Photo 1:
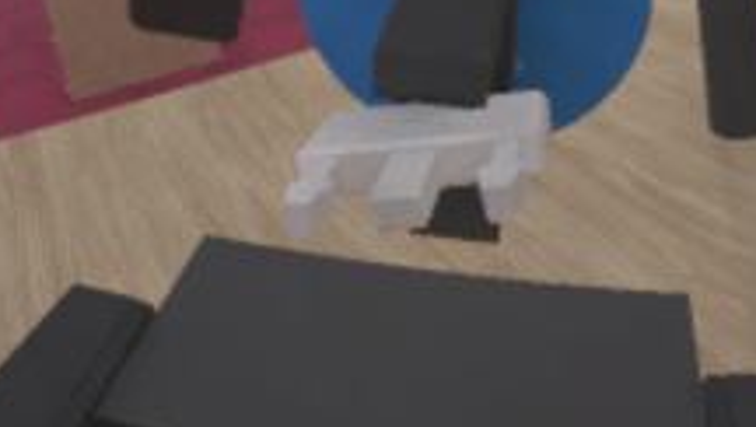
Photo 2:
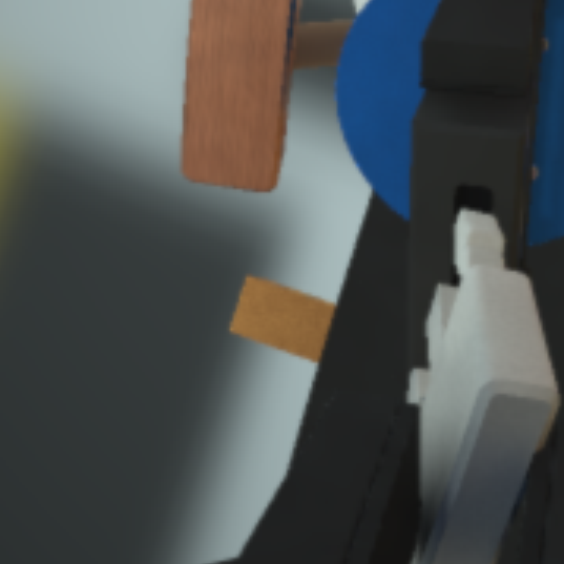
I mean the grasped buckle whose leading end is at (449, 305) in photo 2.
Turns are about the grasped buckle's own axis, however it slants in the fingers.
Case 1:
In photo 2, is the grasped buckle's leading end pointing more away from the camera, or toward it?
away

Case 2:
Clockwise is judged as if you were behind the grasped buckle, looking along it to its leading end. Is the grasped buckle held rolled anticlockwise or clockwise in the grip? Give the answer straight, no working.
clockwise

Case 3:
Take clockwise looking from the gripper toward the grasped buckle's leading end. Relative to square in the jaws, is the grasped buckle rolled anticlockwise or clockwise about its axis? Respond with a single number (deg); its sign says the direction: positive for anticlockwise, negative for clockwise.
-13

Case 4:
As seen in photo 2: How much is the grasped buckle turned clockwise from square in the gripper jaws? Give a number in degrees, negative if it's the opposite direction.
13

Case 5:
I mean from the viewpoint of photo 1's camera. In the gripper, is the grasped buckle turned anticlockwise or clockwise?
anticlockwise

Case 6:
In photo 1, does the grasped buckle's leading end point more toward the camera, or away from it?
toward
